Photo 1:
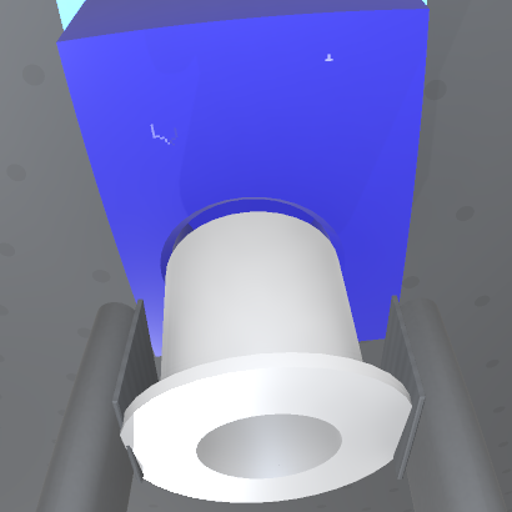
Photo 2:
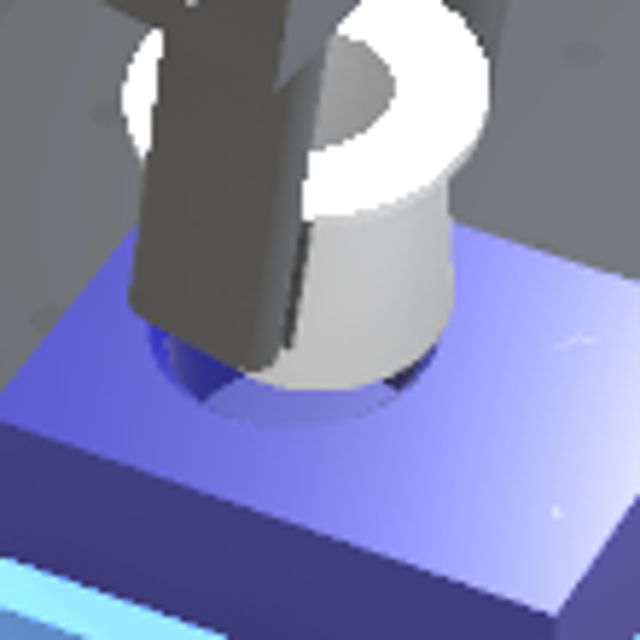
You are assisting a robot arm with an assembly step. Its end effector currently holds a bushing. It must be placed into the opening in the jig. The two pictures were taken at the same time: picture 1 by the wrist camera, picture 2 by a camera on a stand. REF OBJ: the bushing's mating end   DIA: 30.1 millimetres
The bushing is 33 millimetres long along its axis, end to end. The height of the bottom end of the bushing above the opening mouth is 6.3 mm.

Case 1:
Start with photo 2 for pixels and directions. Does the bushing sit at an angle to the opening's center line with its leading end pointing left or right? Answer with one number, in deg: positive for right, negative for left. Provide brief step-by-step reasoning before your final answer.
Leading end at (324, 297)
20 mm back along its center line: (313, 172)
If it were straight, that would be at (317, 168)
The difference has a component of 3.7 px left
At about 8.83 px/mm, that's 3.7 / 8.83 = 0.4 mm
Its tail end leans asin(0.4 / 20) = 1° that way, so its leading end points right
=> 1

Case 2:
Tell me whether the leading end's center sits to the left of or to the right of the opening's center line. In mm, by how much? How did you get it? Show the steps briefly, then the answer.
Leading end at (324, 297), opening at (295, 325)
Gap along the axis ≈ 6.3 mm
Pushed straight in, it lands at (327, 337)
Its miss has a component of 30.7 px right
Scale that way ≈ 8.55 px/mm
Offset = 30.7 / 8.55 = 3.6 mm
=> 3.6 mm right

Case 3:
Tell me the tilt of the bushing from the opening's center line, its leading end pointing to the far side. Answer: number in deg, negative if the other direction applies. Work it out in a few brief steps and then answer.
If it were straight, the bushing would be seen about 47° from end-on
It's seen about 45° from end-on
Its tail end leans 47 - 45 = 2° to the near side, so its leading end points to the far side
=> 2

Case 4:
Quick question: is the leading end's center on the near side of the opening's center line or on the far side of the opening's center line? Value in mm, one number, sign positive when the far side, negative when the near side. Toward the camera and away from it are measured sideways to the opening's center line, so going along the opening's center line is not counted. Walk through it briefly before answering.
Photo 2: leading end at (324, 297), opening at (295, 325)
Photo 1: leading end at (253, 278), opening at (252, 269)
Let g be the gap along the axis, d the offset away from photo 2's camera, and s the offset to the right in photo 2
s ≈ 3.6 mm
In photo 2 it looks 3.0 mm out along the axis: 0.73 g + 0.68 d = 3.0
In photo 1 it looks 0.0 mm across the axis (right is positive): -0.83 d - 0.56 s = 0.0
Solving: g = 6.4 mm, d = -2.4 mm
=> -2.4
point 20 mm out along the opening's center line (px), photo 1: (256, 357)
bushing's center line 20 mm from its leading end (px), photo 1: (262, 374)
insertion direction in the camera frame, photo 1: [-0.04, -0.64, 0.76]
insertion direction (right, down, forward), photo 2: [0.00, 0.66, 0.75]
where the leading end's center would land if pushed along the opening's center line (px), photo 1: (252, 252)
